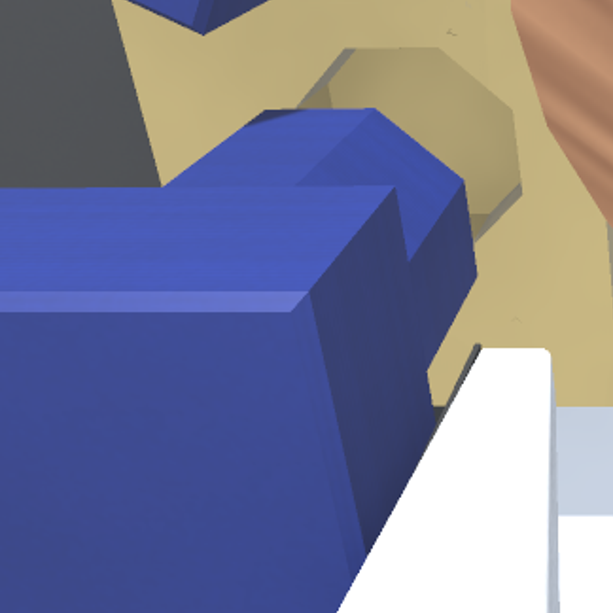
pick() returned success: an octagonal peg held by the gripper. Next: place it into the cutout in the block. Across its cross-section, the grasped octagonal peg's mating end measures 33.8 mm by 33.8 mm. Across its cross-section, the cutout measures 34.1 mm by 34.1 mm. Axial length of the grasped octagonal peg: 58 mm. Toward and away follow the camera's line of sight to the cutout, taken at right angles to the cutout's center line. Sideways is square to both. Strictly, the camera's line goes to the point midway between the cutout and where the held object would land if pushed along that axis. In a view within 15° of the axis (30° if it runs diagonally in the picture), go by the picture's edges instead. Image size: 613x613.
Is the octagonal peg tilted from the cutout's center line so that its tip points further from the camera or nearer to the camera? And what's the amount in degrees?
0°
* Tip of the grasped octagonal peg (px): [343, 229]
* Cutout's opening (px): [408, 153]
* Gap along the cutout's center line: 24.6 mm
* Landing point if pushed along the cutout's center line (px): [408, 154]
